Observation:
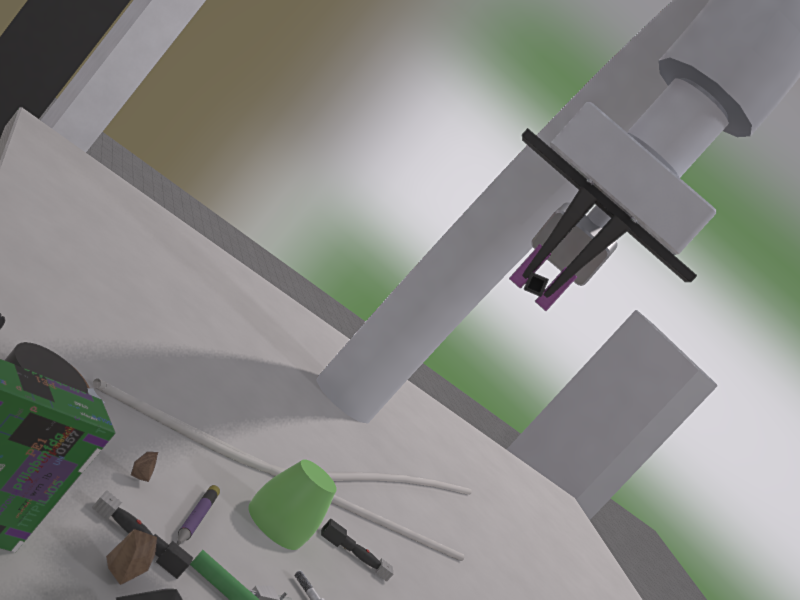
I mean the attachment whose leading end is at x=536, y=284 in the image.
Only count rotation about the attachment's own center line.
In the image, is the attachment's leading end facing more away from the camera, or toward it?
toward
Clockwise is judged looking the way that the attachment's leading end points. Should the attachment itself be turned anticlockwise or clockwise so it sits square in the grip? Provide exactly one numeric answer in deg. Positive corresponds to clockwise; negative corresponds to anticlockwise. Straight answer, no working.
-19
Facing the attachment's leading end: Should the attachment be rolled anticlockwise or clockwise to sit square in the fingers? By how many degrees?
clockwise, 19°
